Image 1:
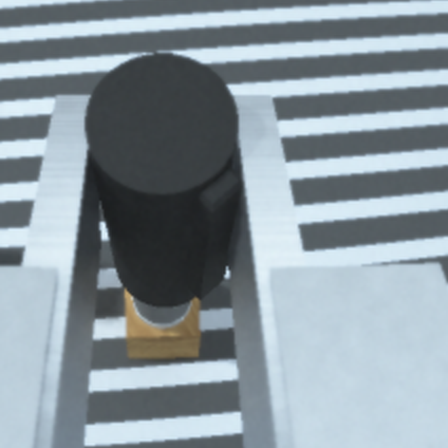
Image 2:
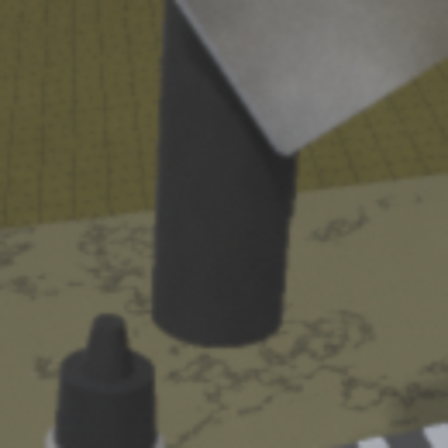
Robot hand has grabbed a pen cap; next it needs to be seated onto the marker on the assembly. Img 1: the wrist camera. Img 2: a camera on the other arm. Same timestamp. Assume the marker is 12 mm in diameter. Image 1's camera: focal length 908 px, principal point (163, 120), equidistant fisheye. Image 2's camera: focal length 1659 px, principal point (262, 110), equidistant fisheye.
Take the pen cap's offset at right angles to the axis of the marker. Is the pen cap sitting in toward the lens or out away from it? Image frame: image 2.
out
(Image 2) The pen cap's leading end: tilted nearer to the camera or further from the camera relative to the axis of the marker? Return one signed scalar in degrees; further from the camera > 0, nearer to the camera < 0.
0
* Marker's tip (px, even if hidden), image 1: (161, 182)
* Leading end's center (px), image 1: (164, 259)
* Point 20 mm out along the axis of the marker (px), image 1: (160, 131)
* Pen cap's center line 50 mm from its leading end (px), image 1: (161, 121)
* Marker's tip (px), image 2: (109, 321)
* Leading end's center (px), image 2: (216, 317)
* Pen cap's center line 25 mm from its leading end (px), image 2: (228, 110)
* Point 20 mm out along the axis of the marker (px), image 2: (115, 155)
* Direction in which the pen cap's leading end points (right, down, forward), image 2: [-0.06, 0.93, 0.36]
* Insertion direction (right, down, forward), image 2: [-0.07, 0.93, 0.35]
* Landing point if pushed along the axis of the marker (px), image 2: (216, 319)
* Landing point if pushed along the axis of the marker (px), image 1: (164, 259)
